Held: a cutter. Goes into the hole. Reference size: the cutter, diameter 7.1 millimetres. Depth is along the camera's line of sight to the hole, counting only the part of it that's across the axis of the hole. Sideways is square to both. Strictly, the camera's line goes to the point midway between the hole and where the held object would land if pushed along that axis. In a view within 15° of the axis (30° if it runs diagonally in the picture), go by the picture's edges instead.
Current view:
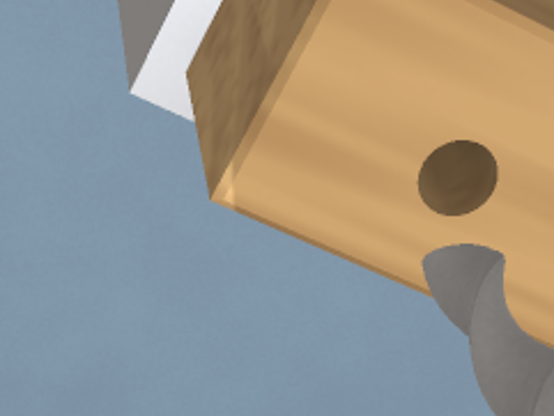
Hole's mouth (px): (457, 178)
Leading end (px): (459, 260)
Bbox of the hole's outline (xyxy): [417, 140, 497, 216]
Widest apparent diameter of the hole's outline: 83 px
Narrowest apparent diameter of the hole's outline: 72 px
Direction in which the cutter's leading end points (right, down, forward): [-0.12, -0.63, 0.77]
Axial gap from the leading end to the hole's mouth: 21.5 mm
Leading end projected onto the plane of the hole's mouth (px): (419, 160)
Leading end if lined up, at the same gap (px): (501, 279)

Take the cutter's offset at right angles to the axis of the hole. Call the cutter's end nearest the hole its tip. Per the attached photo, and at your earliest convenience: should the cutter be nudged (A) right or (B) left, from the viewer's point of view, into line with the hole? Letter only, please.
A

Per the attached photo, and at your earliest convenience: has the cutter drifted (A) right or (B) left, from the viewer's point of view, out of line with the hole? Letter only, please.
B

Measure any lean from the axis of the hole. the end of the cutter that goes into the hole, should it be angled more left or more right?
right

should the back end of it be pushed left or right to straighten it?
left

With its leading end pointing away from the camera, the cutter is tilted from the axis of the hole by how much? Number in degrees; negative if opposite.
-2.0

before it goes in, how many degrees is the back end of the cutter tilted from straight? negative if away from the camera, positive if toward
-2.0°

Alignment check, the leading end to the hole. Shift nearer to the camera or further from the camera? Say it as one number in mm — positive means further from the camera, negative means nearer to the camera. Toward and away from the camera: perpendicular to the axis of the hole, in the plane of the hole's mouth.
3.5
